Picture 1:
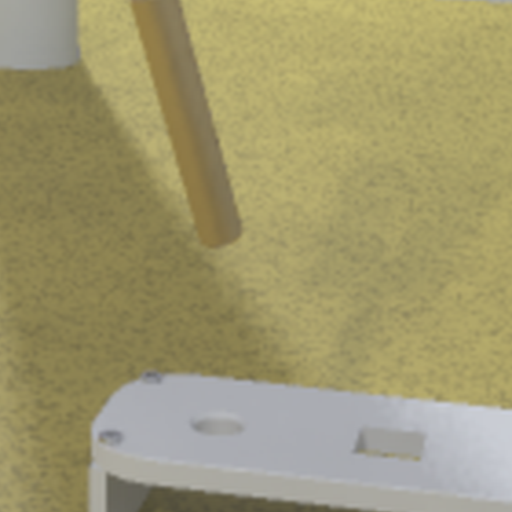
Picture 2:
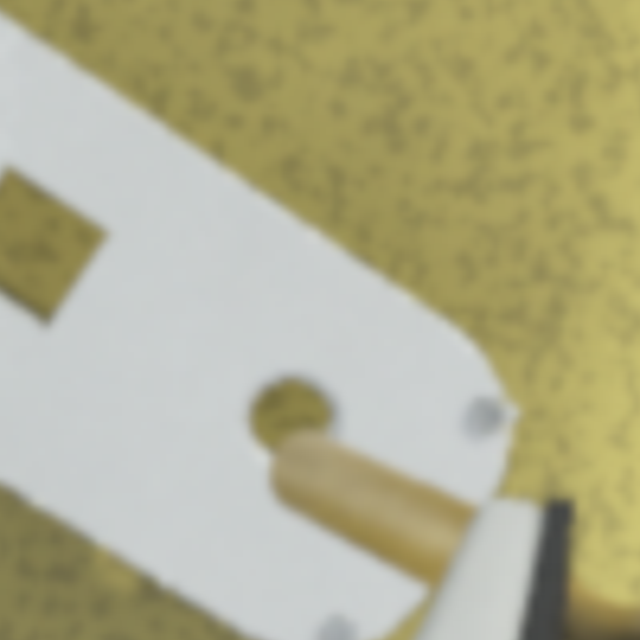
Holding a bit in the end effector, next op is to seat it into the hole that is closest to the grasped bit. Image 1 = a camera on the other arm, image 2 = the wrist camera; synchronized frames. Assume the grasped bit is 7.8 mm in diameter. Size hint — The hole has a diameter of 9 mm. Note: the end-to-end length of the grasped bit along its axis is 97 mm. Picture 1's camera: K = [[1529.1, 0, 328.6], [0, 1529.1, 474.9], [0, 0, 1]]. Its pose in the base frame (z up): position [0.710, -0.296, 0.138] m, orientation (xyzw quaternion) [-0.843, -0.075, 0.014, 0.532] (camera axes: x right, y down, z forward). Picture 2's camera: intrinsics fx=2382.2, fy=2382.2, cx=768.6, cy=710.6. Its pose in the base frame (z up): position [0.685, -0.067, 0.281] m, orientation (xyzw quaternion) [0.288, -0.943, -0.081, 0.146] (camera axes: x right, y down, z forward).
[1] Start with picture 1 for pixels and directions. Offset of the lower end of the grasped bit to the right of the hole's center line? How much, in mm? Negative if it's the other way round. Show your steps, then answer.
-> Leading end at [223, 240], hole at [218, 423]
Gap along the axis ≈ 34.3 mm
Pushed straight in, it lands at [217, 422]
Its miss has a component of 0.8 px to the left
Scale that way ≈ 5.51 px/mm
Offset = 0.8 / 5.51 = 0.1 mm
Answer: -0.1

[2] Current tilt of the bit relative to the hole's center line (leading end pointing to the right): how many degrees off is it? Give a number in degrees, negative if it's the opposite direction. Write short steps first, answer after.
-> Leading end at [223, 240]
30 mm back along its center line: [175, 72]
If it were straight, that would be at [227, 63]
The difference has a component of 52.4 px to the left
At about 6.15 px/mm, that's 52.4 / 6.15 = 8.5 mm
Its back end leans asin(8.5 / 30) = 16° that way, so its leading end points to the right
Answer: 16

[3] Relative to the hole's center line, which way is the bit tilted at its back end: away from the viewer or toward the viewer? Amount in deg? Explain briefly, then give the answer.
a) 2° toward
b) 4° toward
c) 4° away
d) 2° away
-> If it were straight, the bit would be seen about 73° from end-on
It's seen about 69° from end-on
Its back end leans 73 - 69 = 4° toward the viewer, so its leading end points away from the viewer
Answer: b
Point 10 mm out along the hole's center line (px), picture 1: [220, 372]
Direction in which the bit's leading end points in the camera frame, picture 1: [0.22, 0.83, 0.50]
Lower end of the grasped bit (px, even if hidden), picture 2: [306, 472]
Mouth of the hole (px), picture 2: [291, 421]
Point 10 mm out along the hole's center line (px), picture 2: [295, 433]
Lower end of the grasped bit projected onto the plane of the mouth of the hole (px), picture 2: [291, 426]

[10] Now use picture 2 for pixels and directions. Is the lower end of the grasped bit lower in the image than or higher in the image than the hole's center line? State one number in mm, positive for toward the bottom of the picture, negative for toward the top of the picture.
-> 0.5
